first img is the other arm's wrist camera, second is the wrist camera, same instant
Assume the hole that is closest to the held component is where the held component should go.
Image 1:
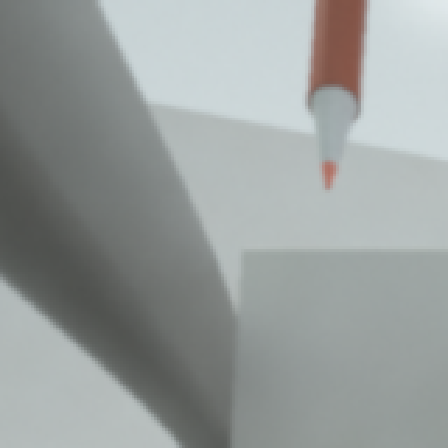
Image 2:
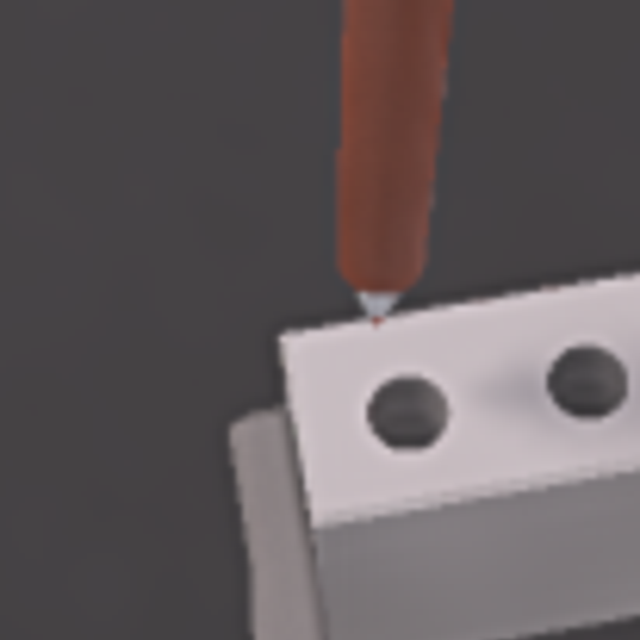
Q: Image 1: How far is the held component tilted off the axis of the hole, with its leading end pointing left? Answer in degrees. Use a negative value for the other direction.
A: 2
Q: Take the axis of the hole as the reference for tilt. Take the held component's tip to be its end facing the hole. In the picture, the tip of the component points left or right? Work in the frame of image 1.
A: left
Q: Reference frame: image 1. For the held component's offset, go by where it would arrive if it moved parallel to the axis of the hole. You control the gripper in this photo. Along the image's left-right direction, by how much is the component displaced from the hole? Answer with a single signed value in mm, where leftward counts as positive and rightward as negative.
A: +2.4 mm
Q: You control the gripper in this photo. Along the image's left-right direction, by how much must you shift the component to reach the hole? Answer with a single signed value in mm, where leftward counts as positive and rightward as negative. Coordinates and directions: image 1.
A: -2.4 mm
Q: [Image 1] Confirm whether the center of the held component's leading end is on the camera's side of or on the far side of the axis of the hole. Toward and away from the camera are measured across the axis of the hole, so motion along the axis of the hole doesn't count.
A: Far side
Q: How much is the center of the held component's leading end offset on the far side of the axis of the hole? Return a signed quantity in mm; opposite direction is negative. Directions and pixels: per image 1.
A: 2.6
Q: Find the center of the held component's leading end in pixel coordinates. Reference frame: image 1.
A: (328, 188)
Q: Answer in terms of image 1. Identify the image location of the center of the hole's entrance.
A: (343, 292)
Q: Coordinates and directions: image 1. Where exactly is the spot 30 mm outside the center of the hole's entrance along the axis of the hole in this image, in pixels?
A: (348, 102)
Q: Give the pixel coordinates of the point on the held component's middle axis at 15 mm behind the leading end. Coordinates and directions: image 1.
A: (334, 97)
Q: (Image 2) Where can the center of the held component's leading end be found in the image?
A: (376, 321)
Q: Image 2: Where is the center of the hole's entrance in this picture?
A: (408, 413)
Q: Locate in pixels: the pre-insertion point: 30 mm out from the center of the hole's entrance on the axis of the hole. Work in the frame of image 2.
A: (409, 283)
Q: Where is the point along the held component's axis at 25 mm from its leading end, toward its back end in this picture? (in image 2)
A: (385, 195)
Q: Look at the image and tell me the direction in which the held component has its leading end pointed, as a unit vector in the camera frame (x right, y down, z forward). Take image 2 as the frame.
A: [-0.05, 0.45, 0.89]
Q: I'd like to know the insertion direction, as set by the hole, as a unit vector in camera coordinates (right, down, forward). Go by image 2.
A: [-0.02, 0.45, 0.89]
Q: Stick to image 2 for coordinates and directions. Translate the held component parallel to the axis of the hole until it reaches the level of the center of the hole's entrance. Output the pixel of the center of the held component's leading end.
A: (378, 397)
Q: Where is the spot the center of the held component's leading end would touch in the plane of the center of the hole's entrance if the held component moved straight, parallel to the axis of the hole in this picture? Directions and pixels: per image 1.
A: (324, 303)
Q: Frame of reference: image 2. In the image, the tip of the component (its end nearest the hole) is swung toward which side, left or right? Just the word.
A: left
